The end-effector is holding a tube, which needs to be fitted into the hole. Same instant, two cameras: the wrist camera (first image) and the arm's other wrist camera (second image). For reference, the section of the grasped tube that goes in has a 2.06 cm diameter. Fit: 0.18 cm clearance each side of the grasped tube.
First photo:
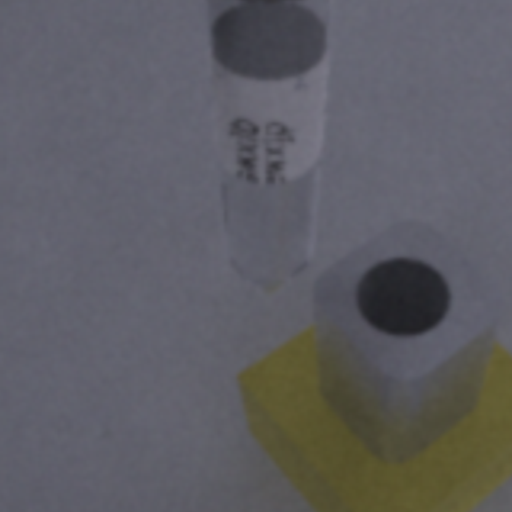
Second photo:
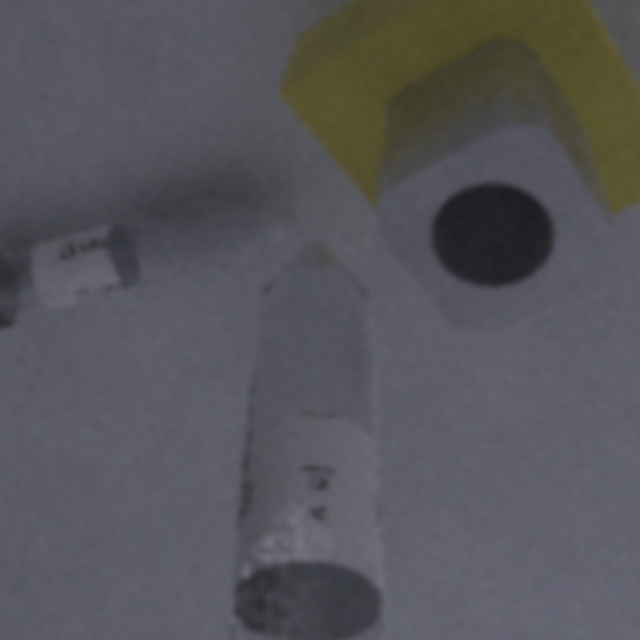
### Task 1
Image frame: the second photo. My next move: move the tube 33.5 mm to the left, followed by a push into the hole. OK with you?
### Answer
Not yet. That move goes the wrong way. Tilt the tube's rear end 4 deg to the left and 4 deg nearer to the camera, pivoting on its tip. Shift the tube 33.5 mm to the right. Then guide it straight in.
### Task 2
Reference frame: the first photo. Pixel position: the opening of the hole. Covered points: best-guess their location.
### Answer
(403, 296)
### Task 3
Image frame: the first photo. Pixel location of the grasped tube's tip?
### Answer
(268, 285)
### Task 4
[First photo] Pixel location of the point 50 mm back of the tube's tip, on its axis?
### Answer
(268, 152)
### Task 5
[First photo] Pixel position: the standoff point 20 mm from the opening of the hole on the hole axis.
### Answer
(407, 247)
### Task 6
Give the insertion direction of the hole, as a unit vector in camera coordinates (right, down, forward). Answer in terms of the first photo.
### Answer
[0.08, 0.67, 0.74]
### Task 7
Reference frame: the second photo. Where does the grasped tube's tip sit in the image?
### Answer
(316, 252)
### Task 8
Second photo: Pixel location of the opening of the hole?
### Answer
(492, 236)
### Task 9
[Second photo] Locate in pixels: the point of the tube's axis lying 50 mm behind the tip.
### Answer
(311, 442)
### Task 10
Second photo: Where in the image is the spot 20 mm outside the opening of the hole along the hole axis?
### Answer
(497, 292)
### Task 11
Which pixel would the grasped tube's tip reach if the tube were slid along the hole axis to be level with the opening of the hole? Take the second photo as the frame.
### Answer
(320, 230)
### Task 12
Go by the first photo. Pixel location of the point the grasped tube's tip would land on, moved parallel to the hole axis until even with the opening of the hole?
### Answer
(271, 304)
